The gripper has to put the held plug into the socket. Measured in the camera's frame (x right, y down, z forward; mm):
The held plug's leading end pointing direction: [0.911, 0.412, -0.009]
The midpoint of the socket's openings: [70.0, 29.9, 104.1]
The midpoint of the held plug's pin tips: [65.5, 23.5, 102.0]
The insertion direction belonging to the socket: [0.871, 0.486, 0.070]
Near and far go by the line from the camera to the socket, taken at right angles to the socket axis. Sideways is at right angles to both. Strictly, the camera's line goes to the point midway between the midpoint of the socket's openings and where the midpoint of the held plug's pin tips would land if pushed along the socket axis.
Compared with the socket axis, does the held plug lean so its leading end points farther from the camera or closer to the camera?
closer
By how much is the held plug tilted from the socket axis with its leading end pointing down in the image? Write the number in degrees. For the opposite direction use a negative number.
-5
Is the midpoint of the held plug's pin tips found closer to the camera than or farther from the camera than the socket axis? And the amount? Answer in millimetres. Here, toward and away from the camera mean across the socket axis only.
1.3 mm closer
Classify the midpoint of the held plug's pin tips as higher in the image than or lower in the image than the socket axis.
higher
